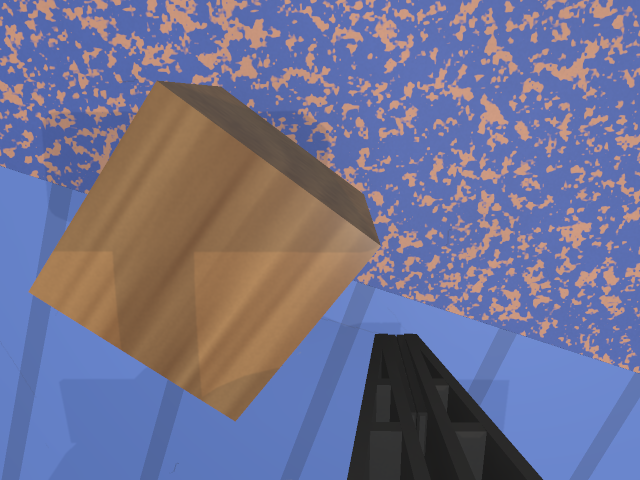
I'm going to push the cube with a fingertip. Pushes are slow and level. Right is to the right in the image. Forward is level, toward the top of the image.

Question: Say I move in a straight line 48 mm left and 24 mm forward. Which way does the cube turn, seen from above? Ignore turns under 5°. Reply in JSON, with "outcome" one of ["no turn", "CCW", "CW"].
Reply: {"outcome": "CW"}
